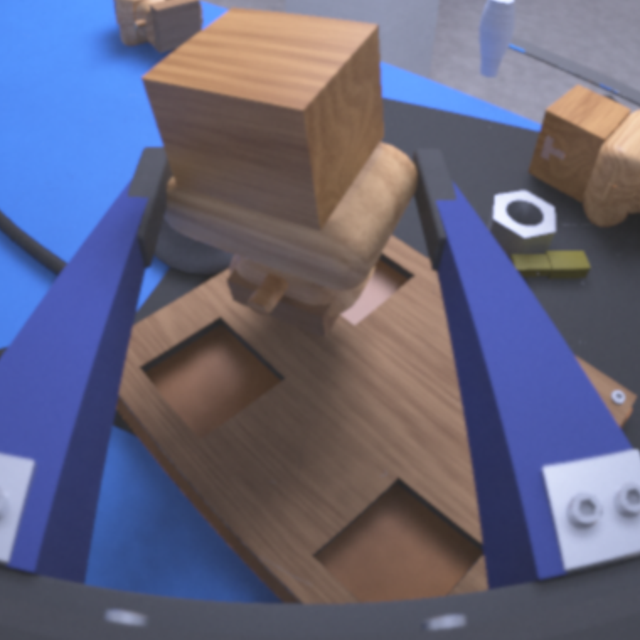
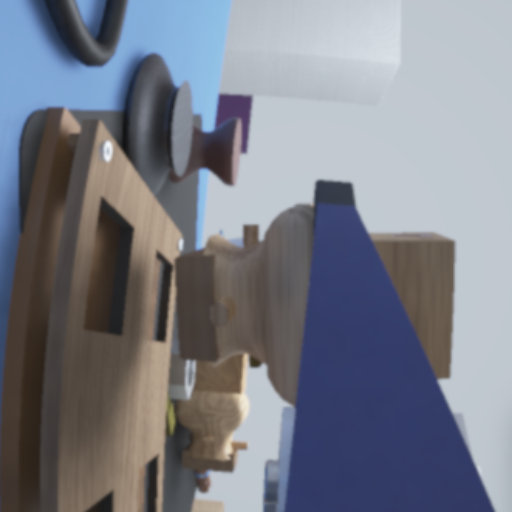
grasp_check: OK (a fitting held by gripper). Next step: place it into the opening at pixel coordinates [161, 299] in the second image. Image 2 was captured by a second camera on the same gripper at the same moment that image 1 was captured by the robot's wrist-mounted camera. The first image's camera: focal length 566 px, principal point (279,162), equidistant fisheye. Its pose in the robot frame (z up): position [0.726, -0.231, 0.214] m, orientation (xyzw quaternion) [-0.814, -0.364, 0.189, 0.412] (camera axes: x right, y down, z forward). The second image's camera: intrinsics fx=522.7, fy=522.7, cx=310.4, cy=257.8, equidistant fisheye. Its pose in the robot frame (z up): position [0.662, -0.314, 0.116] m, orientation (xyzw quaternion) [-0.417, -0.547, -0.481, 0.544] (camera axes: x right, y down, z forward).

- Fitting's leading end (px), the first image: (304,283)
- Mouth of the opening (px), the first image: (352,274)
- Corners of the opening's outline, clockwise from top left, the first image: (287,272), (350,230), (415,275), (354,325)
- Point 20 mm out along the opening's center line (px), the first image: (357,231)
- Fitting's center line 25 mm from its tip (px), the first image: (293,225)
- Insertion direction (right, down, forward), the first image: [0.01, 0.81, 0.59]
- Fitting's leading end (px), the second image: (190,299)
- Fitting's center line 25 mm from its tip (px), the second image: (269,300)
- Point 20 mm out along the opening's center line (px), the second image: (214,303)
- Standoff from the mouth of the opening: 15.3 mm
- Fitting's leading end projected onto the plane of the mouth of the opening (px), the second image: (144,295)
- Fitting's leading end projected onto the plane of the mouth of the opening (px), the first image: (303,315)

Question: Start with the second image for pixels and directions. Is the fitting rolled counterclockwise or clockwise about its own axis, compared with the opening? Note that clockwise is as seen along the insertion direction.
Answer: Counterclockwise

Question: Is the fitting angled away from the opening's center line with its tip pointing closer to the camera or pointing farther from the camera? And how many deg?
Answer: 8 degrees farther

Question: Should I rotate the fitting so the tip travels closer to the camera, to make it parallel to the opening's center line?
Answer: Yes

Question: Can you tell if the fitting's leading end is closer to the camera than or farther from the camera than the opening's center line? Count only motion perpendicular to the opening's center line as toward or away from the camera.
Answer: Closer

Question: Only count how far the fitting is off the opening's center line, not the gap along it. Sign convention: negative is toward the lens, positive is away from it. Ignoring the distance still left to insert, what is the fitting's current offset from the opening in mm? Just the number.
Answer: -24.6

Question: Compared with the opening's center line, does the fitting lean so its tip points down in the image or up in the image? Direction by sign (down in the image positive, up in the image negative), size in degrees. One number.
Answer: 4

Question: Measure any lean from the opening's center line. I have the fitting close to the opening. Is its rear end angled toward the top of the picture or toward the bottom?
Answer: Top

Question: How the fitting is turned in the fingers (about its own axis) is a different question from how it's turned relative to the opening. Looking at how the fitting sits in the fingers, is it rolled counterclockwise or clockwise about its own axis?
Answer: Clockwise

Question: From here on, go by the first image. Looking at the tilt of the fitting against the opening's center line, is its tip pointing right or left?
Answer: Right

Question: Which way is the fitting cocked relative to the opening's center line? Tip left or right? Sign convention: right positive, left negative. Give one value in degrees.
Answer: 7
